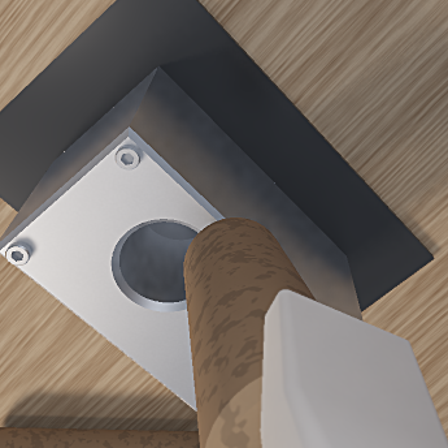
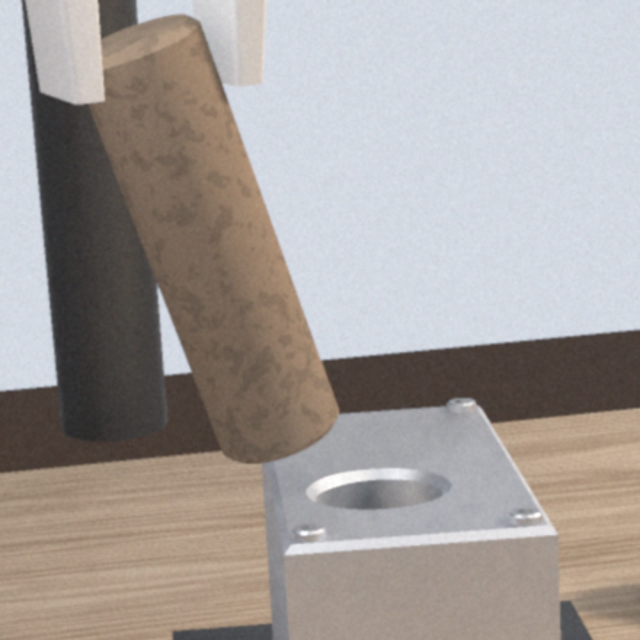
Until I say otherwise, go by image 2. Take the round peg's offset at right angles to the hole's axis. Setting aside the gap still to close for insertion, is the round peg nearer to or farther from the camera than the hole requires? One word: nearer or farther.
farther
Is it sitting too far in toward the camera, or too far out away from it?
Too far out away from it
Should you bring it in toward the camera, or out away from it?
In toward the camera
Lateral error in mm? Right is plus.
-19.9 mm
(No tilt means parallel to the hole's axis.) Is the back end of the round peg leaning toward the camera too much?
Yes
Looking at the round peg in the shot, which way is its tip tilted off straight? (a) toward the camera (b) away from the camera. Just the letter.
b
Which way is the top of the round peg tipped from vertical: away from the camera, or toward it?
toward
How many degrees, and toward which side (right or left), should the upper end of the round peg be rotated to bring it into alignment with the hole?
15° to the right
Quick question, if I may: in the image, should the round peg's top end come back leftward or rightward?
It should come back 15° rightward.
